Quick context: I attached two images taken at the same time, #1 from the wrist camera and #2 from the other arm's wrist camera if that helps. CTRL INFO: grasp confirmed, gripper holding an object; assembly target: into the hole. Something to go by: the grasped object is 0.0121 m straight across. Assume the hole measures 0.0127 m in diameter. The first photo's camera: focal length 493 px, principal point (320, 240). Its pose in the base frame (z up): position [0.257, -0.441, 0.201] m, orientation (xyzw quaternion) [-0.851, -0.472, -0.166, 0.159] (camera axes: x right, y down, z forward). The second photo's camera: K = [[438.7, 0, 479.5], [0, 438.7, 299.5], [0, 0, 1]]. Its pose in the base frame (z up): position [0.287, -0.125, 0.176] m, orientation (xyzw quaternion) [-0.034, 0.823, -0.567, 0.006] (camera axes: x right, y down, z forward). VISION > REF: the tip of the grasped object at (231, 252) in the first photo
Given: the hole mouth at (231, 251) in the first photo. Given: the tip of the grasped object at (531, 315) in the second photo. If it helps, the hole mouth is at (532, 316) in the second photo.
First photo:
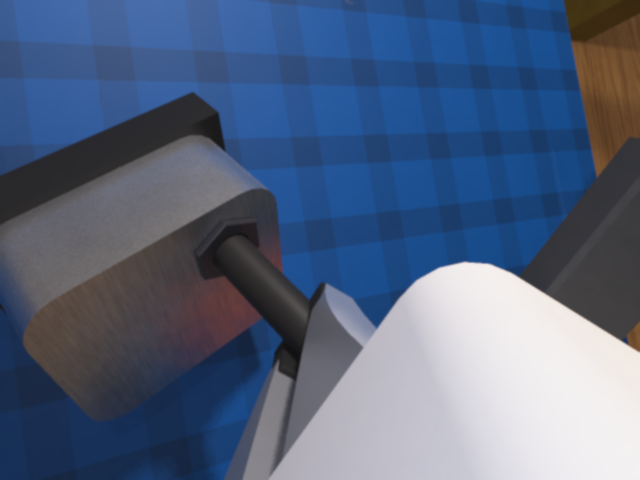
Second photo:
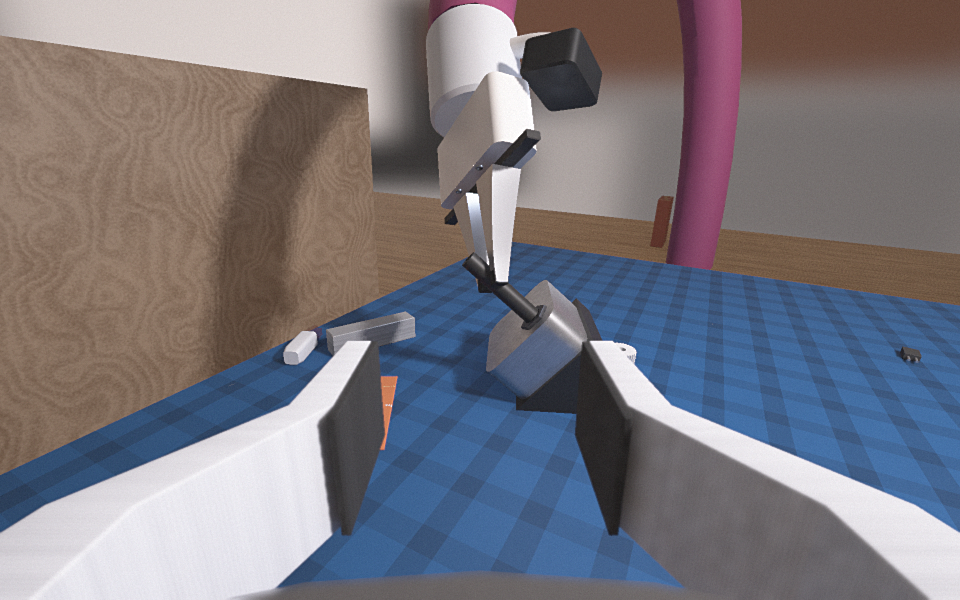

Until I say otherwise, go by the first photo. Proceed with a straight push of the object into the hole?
Yes. It's lined up and straight, so slide it straight in.
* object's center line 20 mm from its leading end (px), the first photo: (273, 295)
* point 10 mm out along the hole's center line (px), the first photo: (251, 272)
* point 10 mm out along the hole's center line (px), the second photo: (521, 306)
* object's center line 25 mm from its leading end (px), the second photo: (505, 291)
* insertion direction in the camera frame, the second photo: [0.74, 0.64, 0.19]
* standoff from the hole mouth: 0.2 mm
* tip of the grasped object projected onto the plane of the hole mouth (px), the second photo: (532, 316)
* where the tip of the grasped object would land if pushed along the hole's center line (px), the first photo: (230, 251)
